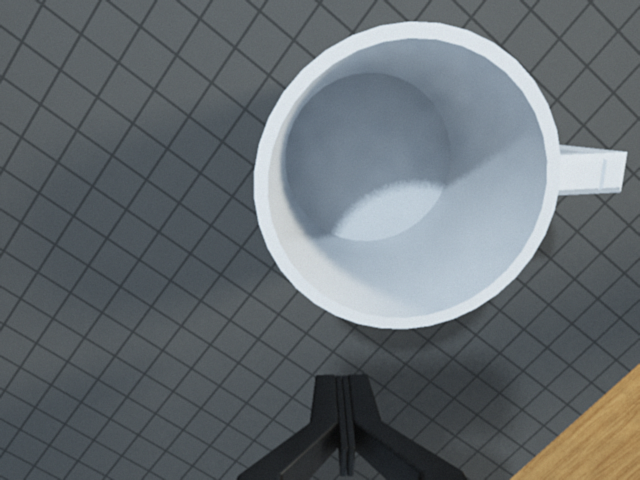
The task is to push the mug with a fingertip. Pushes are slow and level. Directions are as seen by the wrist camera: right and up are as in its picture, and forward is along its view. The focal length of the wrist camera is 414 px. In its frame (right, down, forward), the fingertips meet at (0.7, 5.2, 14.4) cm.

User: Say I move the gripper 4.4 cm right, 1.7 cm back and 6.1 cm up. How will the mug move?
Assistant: It slides, and turns counterclockwise by about 25° (seen from above).

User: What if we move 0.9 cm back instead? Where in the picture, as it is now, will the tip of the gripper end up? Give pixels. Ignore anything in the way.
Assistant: (342, 398)

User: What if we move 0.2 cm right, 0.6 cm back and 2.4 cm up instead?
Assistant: (349, 324)

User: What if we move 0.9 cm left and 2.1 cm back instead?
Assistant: (314, 414)

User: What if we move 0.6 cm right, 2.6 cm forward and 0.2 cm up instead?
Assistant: (352, 359)

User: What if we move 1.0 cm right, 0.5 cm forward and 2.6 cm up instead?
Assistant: (367, 311)

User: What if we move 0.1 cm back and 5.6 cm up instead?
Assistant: (341, 226)

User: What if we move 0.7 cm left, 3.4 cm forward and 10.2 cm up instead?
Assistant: (321, 123)

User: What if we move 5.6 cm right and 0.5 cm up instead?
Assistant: (501, 372)
